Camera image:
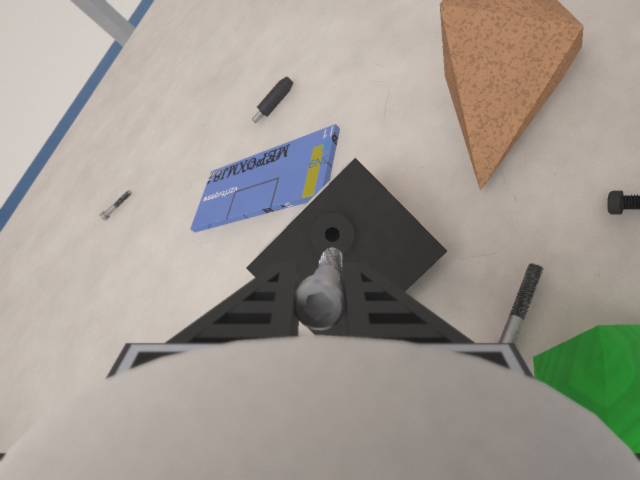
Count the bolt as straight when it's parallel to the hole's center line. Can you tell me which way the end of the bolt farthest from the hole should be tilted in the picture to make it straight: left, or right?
Right

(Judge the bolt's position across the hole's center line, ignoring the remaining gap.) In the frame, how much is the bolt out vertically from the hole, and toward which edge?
1 mm, toward the top edge

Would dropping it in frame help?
Yes
